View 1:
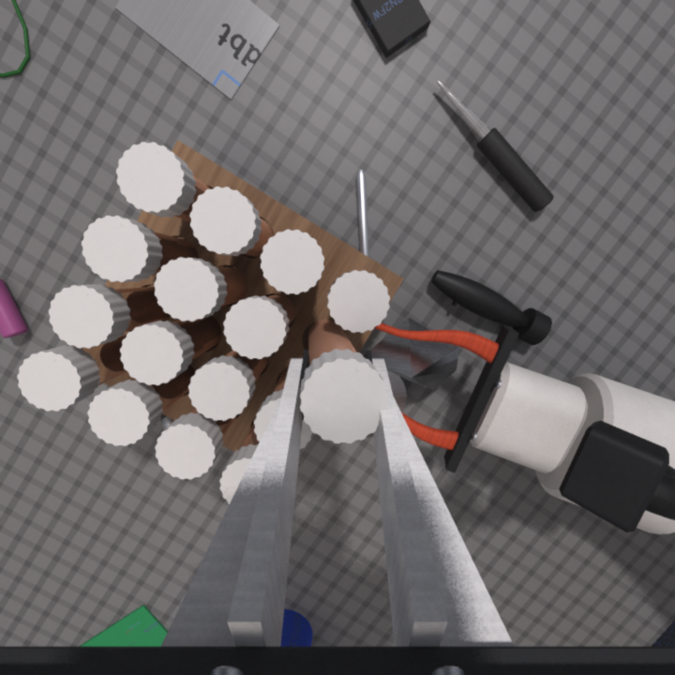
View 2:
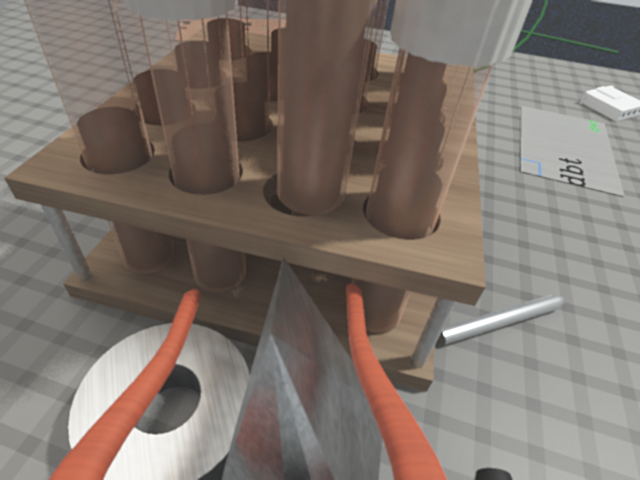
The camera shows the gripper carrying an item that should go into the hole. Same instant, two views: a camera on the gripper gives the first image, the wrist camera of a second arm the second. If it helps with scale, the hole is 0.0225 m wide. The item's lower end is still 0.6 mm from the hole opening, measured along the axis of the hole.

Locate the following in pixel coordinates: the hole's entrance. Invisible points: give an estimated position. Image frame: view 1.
x=322, y=340

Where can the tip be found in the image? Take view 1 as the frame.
x=326, y=336

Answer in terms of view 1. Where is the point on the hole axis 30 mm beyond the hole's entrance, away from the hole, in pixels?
x=321, y=351

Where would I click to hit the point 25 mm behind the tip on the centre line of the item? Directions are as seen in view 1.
x=328, y=344

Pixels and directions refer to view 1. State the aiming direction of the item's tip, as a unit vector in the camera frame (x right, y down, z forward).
[-0.08, -0.17, 0.98]

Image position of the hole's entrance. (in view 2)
x=300, y=191

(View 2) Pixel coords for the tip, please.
x=311, y=193

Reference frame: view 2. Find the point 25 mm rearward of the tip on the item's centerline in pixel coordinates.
x=317, y=119

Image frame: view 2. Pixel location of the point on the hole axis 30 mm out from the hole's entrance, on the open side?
x=305, y=96

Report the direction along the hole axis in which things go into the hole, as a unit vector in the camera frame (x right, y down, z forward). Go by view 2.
[-0.06, 0.71, 0.70]

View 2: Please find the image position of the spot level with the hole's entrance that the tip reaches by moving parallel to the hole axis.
x=310, y=195

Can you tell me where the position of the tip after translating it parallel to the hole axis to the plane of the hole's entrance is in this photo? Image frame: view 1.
x=326, y=336

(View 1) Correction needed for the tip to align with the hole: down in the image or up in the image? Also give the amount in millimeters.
2.5 mm down

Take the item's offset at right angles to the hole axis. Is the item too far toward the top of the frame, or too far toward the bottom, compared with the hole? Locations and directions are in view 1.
Too far toward the top

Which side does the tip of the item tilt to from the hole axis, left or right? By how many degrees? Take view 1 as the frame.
3 degrees left

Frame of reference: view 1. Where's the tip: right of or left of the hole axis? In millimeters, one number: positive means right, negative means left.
2.4

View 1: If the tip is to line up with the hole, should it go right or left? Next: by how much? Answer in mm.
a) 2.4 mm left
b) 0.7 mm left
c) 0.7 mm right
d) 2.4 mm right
a

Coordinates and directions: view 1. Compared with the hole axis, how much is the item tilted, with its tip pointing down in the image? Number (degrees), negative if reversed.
0

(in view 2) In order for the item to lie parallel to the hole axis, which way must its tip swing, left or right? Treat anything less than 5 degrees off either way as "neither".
neither

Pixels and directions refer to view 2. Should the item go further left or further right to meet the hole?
left

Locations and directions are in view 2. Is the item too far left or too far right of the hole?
right
